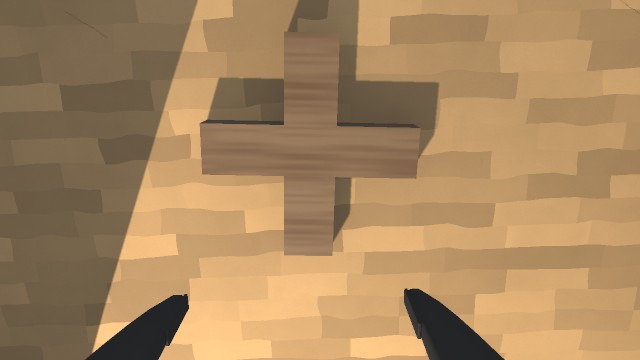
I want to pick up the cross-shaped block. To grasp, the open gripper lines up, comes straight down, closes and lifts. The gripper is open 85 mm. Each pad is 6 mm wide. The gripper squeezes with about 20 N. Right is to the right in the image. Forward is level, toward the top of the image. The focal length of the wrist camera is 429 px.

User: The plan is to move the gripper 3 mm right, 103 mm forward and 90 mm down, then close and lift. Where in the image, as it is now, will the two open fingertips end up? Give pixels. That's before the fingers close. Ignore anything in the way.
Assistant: (227, 39) and (386, 35)

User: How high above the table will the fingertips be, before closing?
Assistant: 9 mm

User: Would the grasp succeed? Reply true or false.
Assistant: true

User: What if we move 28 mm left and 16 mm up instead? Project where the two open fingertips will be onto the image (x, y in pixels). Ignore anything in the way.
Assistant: (98, 324) and (335, 318)

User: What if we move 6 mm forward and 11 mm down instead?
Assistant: (194, 275) and (399, 269)

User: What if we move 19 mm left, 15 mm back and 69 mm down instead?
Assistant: (192, 259) and (344, 255)

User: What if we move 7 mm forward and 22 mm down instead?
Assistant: (201, 259) and (394, 254)

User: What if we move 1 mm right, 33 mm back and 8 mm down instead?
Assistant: (203, 359) and (399, 354)

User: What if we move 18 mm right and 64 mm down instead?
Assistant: (256, 238) and (413, 234)

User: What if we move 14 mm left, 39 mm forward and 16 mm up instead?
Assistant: (124, 220) and (377, 214)
